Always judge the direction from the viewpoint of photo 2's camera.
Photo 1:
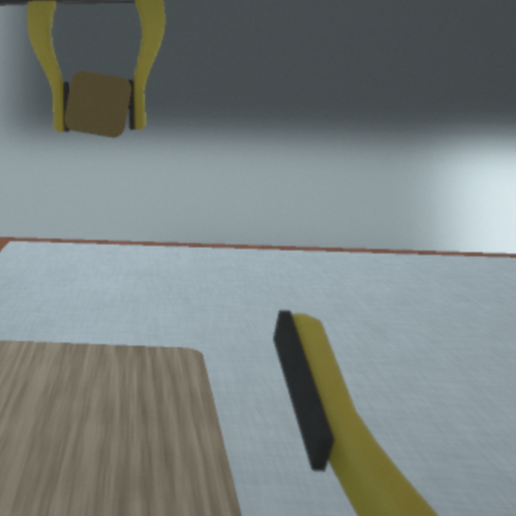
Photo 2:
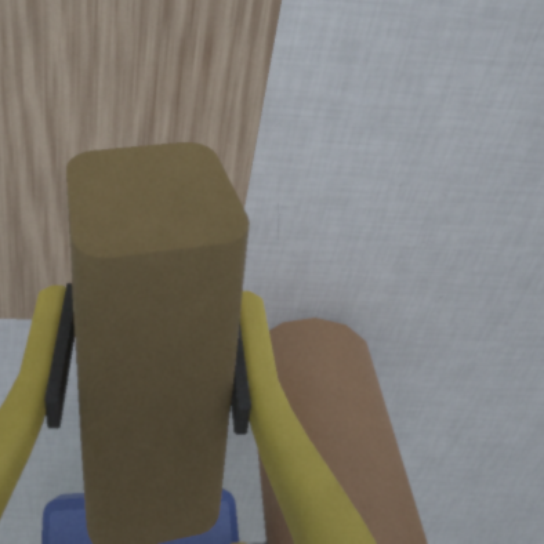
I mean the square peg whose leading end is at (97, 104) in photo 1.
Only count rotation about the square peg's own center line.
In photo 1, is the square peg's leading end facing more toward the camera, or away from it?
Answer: toward
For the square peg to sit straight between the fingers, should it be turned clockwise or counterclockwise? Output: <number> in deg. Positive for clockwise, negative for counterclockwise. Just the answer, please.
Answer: 11.7
